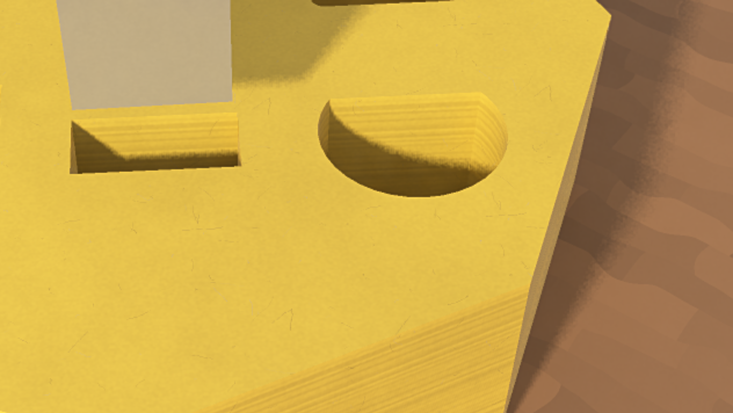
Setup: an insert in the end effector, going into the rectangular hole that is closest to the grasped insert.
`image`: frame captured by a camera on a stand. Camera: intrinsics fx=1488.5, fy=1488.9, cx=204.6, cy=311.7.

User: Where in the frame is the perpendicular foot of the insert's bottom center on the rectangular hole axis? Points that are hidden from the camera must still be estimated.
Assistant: [150, 78]
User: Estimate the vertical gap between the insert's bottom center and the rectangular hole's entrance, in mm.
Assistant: 14.5 mm
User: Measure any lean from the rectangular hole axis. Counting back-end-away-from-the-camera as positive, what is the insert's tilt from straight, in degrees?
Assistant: -4 degrees
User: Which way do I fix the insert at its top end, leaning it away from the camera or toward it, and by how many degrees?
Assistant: Away from the camera, 4°
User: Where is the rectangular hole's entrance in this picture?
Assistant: [155, 142]
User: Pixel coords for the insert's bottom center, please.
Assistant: [152, 87]
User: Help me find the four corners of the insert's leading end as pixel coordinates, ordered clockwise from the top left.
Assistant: [80, 73], [222, 66], [224, 101], [80, 109]
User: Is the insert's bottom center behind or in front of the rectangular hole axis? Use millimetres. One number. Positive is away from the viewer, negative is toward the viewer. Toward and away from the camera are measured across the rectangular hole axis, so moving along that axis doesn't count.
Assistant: -2.3
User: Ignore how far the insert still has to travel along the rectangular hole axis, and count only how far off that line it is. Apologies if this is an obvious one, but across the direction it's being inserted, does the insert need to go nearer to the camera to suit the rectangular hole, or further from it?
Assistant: further
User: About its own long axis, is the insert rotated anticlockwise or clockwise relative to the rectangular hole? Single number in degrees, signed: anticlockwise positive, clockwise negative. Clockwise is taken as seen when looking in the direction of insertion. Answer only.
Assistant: 0
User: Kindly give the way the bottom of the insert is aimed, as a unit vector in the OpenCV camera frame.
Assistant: [0.03, 0.60, 0.80]
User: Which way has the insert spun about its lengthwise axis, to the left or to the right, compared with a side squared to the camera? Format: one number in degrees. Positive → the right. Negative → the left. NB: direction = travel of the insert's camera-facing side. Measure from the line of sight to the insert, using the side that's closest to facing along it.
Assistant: -2
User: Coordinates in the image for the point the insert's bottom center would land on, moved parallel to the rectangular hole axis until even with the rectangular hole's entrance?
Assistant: [156, 151]
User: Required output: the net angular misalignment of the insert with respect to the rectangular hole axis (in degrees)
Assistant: 4 degrees
